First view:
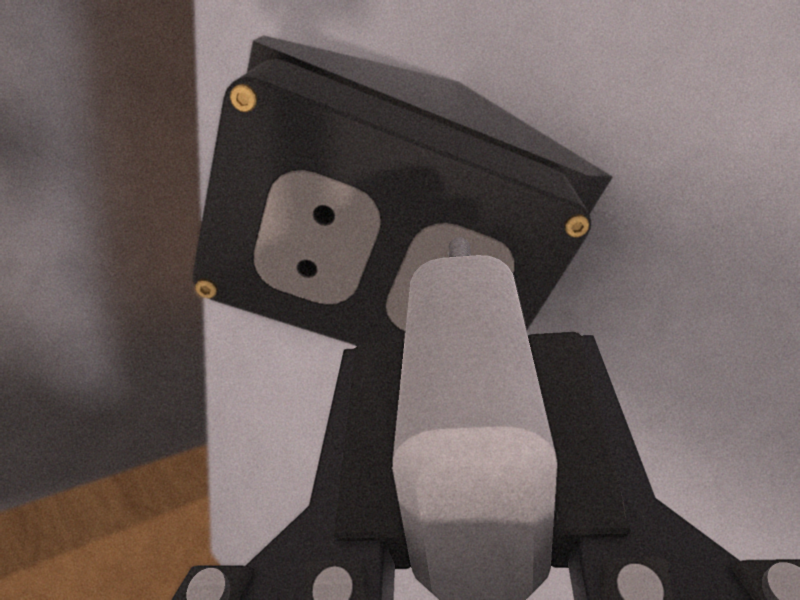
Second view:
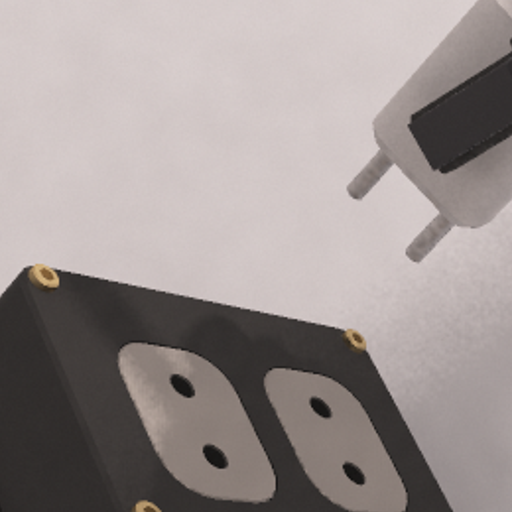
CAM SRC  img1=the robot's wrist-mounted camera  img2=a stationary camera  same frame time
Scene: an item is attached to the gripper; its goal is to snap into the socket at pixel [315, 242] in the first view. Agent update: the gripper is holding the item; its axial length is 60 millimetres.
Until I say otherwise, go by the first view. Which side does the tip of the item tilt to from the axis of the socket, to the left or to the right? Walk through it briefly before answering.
Tip at (461, 285)
50 mm back along its center line: (474, 475)
If it were straight, that would be at (483, 478)
The difference has a component of 10.2 px to the left
At about 7.31 px/mm, that's 10.2 / 7.31 = 1.4 mm
Its tail end leans asin(1.4 / 50) = 2° that way, so its tip points to the right
Answer: Right

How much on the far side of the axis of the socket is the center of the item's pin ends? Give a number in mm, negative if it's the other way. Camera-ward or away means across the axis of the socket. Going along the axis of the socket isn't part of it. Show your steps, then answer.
The first view: tip at (461, 285), socket at (315, 242)
The second view: tip at (382, 225), socket at (198, 420)
Let g be the gap along the axis, d the offset away from the first view's camera, and s the offset to the right in the first view
s ≈ 37.7 mm
In the first view it looks -3.0 mm out along the axis: 0.49 g + 0.85 d - 0.21 s = -3.0
In the second view it looks 58.6 mm out along the axis: 0.85 g - 0.23 d + 0.48 s = 58.6
Solving: g = 42.6 mm, d = -18.8 mm
Answer: -18.8

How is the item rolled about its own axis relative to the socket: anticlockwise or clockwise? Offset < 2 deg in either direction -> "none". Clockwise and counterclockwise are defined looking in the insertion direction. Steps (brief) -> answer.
Across its tip, its midline runs from (451, 286) to (471, 285)
Matched to the socket, that would run from (452, 282) to (470, 288)
So it's rolled about 27° anticlockwise
Answer: Anticlockwise

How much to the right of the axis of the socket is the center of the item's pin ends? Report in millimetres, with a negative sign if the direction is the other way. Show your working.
Tip at (461, 285), socket at (315, 242)
Gap along the axis ≈ 42.9 mm
Pushed straight in, it lands at (452, 206)
Its miss has a component of 130.0 px to the right
Scale that way ≈ 3.45 px/mm
Offset = 130.0 / 3.45 = 37.7 mm
Answer: 37.7

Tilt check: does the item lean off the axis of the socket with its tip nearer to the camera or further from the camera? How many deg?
Further, 1 deg
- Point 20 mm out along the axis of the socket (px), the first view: (302, 277)
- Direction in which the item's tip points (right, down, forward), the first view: [0.06, -0.54, 0.84]
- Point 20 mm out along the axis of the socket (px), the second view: (256, 360)
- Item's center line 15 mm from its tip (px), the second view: (424, 178)
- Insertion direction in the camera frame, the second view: [-0.64, 0.63, 0.43]
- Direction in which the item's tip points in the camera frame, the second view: [-0.62, 0.64, 0.45]
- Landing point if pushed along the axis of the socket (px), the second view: (264, 348)
